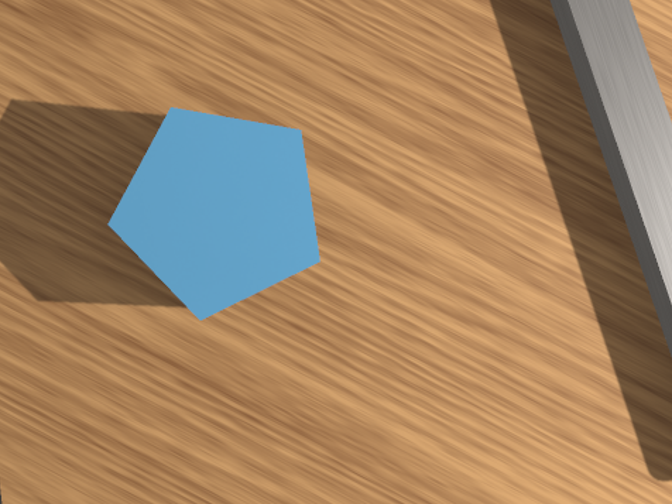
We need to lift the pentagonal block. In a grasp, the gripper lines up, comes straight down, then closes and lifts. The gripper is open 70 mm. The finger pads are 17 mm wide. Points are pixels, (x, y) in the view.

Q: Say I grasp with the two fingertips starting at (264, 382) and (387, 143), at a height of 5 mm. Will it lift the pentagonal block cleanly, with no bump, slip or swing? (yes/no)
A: no
